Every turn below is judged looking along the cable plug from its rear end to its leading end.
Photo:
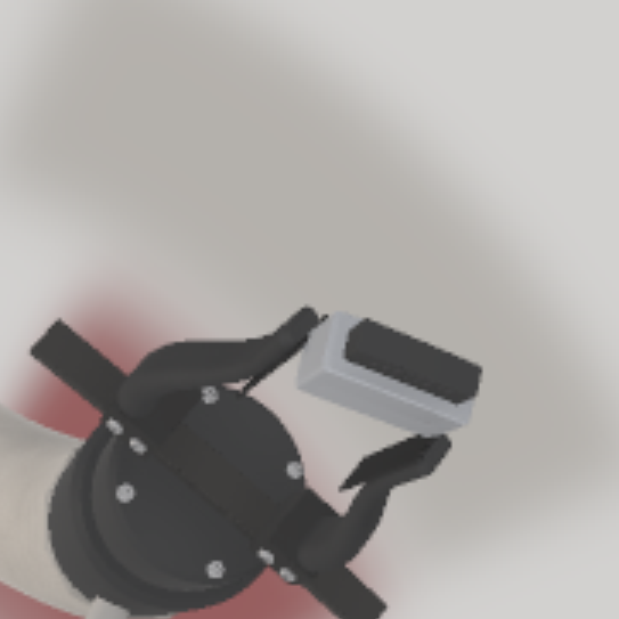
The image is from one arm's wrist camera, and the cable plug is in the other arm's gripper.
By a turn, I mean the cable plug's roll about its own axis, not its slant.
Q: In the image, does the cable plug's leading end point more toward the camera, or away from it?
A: Toward
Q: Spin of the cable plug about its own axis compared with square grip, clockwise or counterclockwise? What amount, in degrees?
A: Clockwise, 25 degrees
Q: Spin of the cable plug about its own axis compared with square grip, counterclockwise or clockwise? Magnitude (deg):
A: Clockwise, 25 degrees
